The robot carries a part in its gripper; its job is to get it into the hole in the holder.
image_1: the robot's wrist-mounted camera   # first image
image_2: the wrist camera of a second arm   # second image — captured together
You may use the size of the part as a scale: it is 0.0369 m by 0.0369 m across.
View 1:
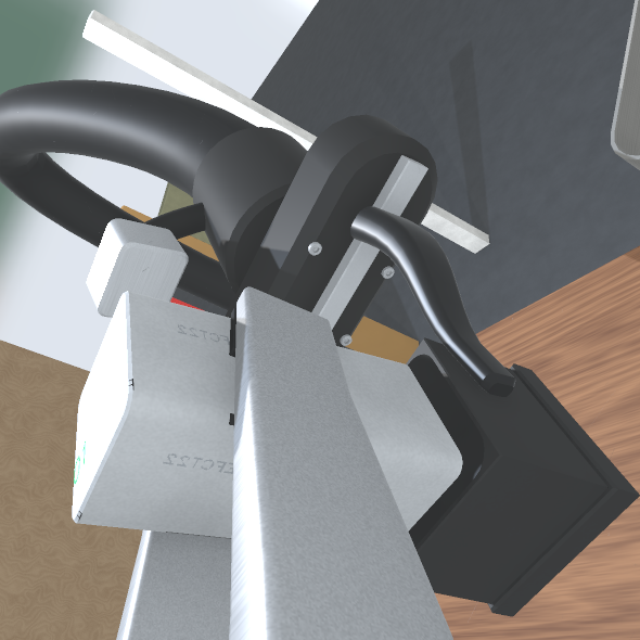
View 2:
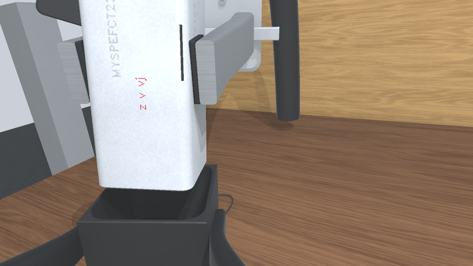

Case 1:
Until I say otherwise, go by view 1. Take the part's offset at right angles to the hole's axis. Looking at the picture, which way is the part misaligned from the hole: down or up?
Down
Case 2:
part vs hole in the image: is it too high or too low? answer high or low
low
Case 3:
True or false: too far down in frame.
True
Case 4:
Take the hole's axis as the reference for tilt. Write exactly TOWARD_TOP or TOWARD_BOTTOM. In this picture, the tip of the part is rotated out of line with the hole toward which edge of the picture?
TOWARD_TOP
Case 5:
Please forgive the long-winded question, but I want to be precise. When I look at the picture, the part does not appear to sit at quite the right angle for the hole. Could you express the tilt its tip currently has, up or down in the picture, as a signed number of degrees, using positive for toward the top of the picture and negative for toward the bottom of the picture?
+4°
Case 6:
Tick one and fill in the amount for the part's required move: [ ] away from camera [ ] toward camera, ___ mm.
Away from camera, 2.9 mm
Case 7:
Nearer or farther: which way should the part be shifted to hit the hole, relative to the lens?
Farther
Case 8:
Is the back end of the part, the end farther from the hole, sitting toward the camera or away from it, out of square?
Toward the camera
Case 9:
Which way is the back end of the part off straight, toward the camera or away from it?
Toward the camera, by 4°.
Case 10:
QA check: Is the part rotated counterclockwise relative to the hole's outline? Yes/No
No
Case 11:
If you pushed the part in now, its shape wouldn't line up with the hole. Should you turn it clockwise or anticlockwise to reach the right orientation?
Turn it anticlockwise.
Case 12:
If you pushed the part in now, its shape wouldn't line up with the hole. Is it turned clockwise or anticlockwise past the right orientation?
It's turned clockwise past it.
